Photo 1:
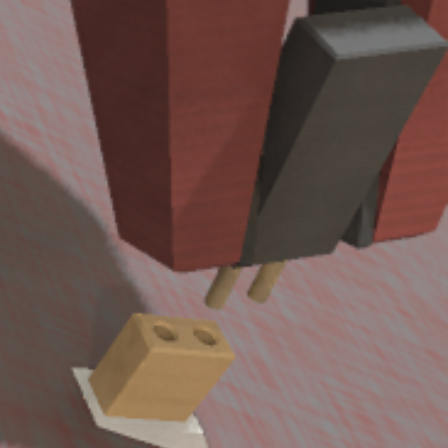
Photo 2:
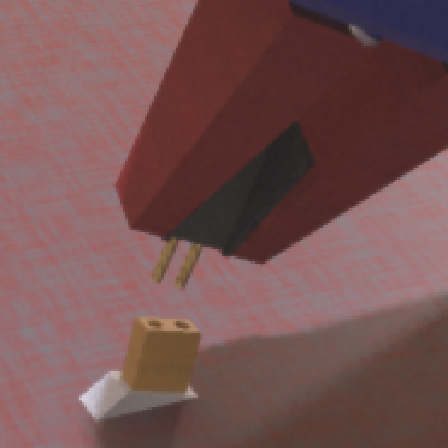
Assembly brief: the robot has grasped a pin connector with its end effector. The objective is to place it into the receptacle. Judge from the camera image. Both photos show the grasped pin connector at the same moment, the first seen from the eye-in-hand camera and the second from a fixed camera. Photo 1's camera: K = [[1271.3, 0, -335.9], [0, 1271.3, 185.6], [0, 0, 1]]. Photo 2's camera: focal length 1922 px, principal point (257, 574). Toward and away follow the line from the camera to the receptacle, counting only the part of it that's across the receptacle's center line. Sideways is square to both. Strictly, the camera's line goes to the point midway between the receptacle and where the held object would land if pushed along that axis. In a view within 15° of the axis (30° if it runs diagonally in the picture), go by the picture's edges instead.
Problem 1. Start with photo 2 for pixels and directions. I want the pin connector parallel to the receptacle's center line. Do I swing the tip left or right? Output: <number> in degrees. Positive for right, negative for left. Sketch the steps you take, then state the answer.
Tip at (167, 283)
10 mm back along its center line: (191, 230)
If it were straight, that would be at (181, 228)
The difference has a component of 10.0 px right
At about 6.02 px/mm, that's 10.0 / 6.02 = 1.7 mm
Its tail end leans asin(1.7 / 10) = 10° that way, so its tip points left
So: 10

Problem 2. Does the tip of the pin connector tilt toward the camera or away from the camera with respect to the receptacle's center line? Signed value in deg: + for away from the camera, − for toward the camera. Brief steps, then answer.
If it were straight, the pin connector would be seen about 69° from end-on
It's seen about 76° from end-on
Its tail end leans 76 - 69 = 7° away from the camera, so its tip points toward the camera
So: -7

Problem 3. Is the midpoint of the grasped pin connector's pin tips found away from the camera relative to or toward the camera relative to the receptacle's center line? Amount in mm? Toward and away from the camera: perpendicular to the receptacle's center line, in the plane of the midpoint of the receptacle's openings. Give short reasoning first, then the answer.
Photo 2: tip at (167, 283), receptacle at (168, 324)
Photo 1: tip at (235, 299), receptacle at (185, 333)
Let g be the gap along the axis, d the offset away from photo 2's camera, and s the offset to the right in photo 2
s ≈ -1.9 mm
In photo 2 it looks 6.6 mm out along the axis: 0.93 g + 0.37 d = 6.6
In photo 1 it looks 5.8 mm out along the axis: 0.82 g - 0.54 d - 0.18 s = 5.8
Solving: g = 6.9 mm, d = 0.4 mm
So: away, 0.4 mm

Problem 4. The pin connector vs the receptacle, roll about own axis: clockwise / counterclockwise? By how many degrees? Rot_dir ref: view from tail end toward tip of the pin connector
counterclockwise, 7°
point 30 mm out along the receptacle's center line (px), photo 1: (341, 121)
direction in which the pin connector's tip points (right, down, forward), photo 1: [-0.03, 0.73, 0.68]
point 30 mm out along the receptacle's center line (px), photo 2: (210, 158)
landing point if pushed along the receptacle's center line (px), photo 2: (158, 320)
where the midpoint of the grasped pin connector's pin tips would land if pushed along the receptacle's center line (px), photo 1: (202, 343)

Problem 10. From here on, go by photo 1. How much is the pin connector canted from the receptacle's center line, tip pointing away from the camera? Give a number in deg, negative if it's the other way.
9

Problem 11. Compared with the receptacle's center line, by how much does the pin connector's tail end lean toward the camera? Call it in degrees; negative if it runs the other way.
9
